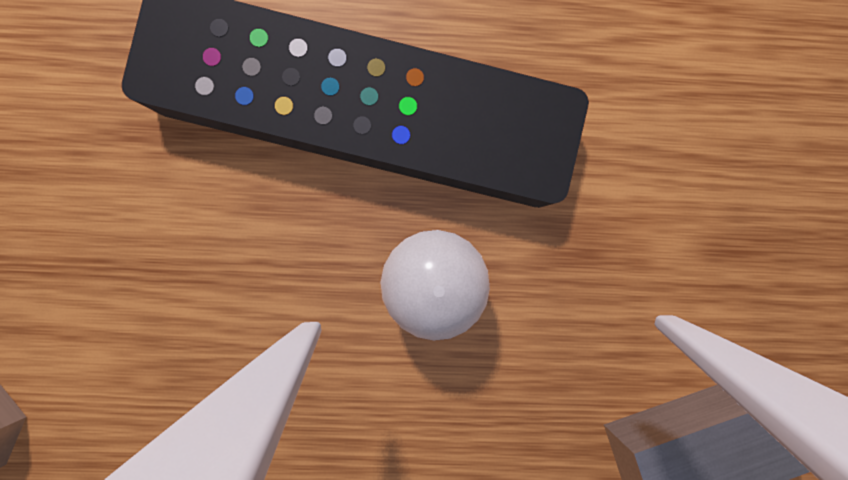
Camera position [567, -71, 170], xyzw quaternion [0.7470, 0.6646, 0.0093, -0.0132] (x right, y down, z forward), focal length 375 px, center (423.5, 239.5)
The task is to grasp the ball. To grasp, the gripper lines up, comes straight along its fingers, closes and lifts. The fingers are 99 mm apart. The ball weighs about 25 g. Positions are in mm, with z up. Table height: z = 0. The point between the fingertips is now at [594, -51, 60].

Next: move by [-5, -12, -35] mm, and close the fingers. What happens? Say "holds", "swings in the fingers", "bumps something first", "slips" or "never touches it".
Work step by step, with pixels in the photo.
Open fingertips: [311, 298] and [566, 294]
Their height above the table: 25 mm
Way in: clear.
The fingers overlap it by 16 mm from their tips.
Width at the pads: 40 mm
Once gripped, the pads press on it about 15° from head-on.
Weight: about 25 g
Center of mass: [435, 284]
The pads can hold that.
Answer: holds
